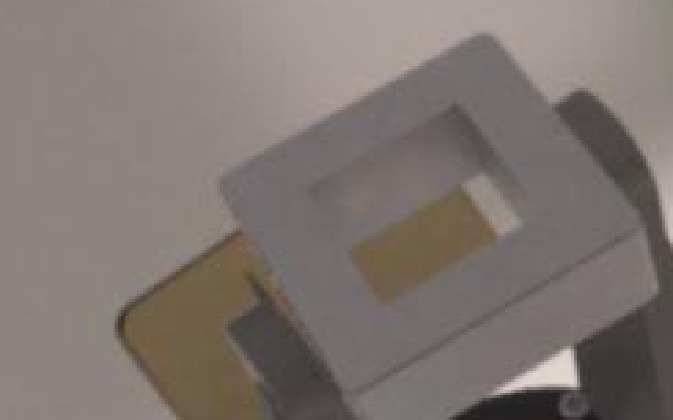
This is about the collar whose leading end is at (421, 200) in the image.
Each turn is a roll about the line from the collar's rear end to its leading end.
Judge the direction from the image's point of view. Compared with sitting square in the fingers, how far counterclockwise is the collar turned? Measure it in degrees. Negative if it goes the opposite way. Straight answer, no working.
-6
